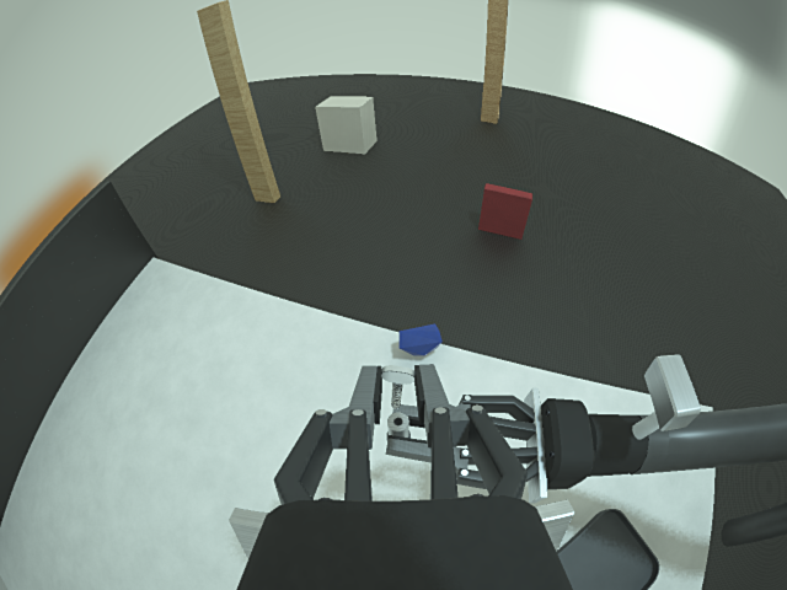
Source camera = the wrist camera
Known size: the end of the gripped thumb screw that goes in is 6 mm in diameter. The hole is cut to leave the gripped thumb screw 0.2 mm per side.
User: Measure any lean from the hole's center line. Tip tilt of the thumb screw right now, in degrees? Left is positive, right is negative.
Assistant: +3°

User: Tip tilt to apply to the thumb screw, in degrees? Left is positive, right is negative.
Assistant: -3°

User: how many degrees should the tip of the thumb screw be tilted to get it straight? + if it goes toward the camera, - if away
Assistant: +4°

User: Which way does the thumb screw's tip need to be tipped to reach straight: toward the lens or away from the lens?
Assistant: Toward the lens, by 4°.

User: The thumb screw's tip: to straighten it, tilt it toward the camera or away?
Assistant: Toward, by 4°.
